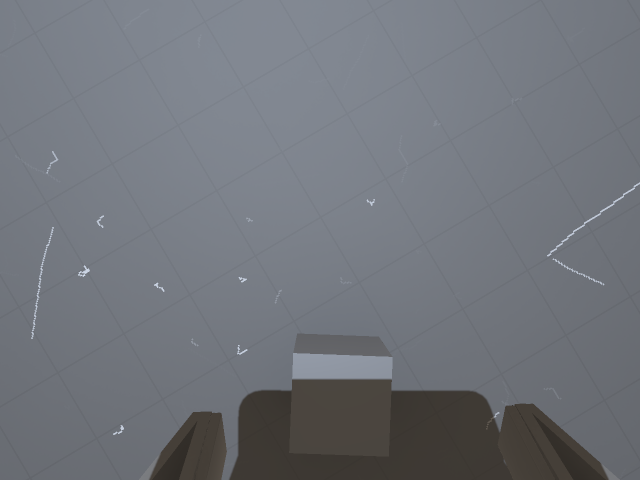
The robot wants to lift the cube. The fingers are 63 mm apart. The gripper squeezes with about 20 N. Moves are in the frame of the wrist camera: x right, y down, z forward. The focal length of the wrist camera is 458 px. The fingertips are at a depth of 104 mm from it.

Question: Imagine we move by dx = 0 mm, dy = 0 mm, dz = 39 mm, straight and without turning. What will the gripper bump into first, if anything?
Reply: Nothing

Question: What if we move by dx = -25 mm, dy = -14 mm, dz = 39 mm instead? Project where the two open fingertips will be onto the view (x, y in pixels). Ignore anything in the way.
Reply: (171, 335) and (373, 331)

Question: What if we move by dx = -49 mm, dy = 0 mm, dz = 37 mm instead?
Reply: (90, 380) and (294, 376)
